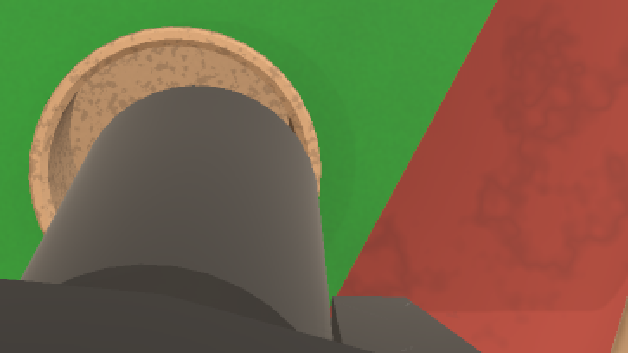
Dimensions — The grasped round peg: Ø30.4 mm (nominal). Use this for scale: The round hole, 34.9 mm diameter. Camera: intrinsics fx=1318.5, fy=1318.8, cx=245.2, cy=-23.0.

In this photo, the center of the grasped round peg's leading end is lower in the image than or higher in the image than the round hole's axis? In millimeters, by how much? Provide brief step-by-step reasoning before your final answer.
Leading end at (198, 203), round hole at (175, 173)
Gap along the axis ≈ 14.2 mm
Pushed straight in, it lands at (198, 178)
Its miss has a component of 4.9 px down in the image
Scale that way ≈ 7.21 px/mm
Offset = 4.9 / 7.21 = 0.7 mm
Answer: lower, 0.7 mm
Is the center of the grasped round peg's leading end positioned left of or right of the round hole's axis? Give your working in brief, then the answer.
Leading end at (198, 203), round hole at (175, 173)
Gap along the axis ≈ 14.2 mm
Pushed straight in, it lands at (198, 178)
Its miss has a component of 23.6 px right
Scale that way ≈ 7.32 px/mm
Offset = 23.6 / 7.32 = 3.2 mm
Answer: right
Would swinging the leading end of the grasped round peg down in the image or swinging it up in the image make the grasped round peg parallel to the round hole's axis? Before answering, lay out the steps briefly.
Leading end at (198, 203)
30 mm back along its center line: (180, 291)
If it were straight, that would be at (195, 273)
The difference has a component of 18.1 px down in the image
At about 9.48 px/mm, that's 18.1 / 9.48 = 1.9 mm
Its rear end leans asin(1.9 / 30) = 4° that way, so its leading end points up in the image
Answer: down
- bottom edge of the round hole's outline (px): (175, 298)
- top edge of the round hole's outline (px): (174, 46)
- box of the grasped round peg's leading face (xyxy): [78, 86, 317, 317]
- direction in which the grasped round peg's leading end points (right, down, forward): [0.02, -0.13, 0.99]
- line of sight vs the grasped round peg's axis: 18°
